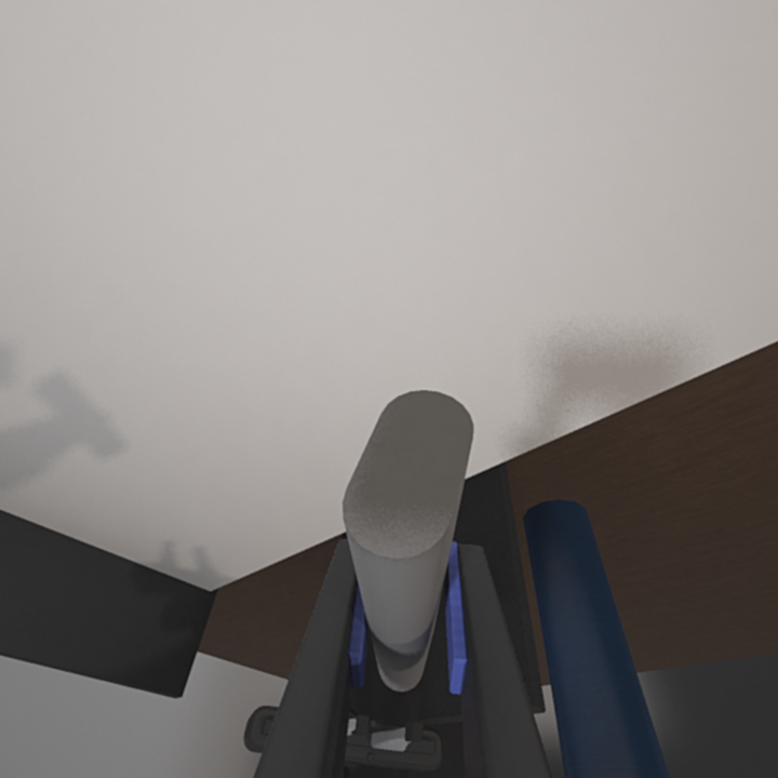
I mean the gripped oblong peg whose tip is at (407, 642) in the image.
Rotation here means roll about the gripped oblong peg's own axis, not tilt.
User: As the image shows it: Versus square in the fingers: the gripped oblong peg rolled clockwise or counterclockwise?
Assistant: clockwise
